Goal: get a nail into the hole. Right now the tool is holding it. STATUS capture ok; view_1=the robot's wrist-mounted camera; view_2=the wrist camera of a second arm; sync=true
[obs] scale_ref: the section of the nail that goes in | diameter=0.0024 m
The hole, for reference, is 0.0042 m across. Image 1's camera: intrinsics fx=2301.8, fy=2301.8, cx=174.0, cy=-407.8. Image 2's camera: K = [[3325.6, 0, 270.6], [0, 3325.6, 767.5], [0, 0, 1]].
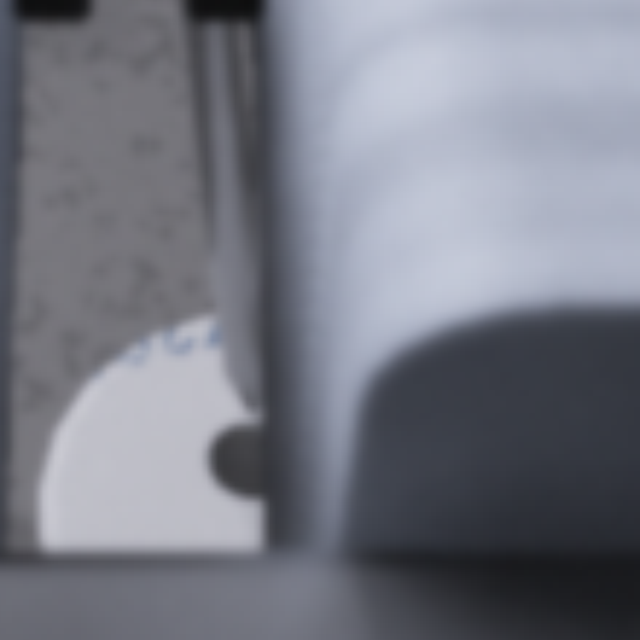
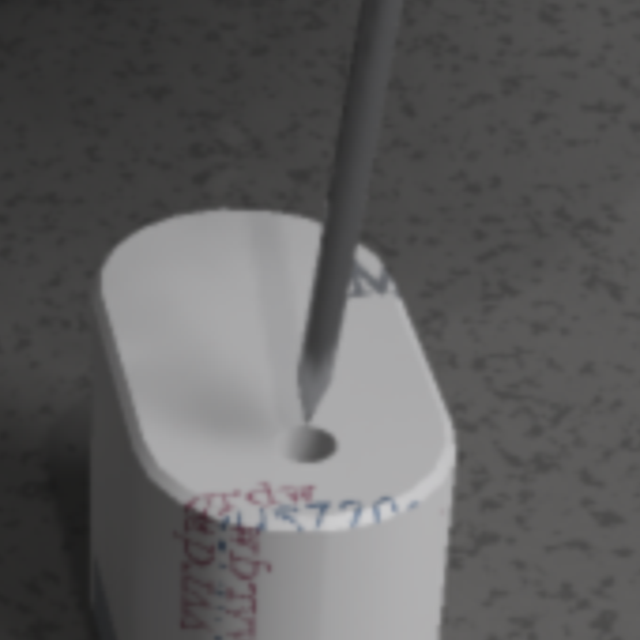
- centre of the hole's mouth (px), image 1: [250, 459]
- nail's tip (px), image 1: [252, 412]
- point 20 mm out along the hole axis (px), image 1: [267, 182]
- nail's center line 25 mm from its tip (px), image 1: [213, 47]
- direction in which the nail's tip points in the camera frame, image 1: [0.08, 0.81, 0.59]
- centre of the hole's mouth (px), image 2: [305, 444]
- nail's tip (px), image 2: [306, 421]
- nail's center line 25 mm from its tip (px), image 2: [367, 84]
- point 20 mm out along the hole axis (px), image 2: [321, 180]
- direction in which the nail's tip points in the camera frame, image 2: [-0.14, 0.75, 0.65]
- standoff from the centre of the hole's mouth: 2.4 mm
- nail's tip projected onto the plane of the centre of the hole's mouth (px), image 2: [304, 452]
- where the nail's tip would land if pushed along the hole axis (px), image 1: [250, 443]
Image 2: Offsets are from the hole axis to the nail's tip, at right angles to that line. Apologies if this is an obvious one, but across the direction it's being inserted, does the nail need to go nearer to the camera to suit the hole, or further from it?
further
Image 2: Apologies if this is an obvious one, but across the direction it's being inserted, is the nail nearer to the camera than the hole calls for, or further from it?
nearer
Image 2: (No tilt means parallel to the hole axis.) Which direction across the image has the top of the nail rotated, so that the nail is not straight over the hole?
Right
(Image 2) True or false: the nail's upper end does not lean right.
false
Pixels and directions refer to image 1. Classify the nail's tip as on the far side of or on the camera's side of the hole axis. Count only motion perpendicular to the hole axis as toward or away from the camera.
far side
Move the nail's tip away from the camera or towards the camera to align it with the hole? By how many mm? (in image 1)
towards, 0.9 mm
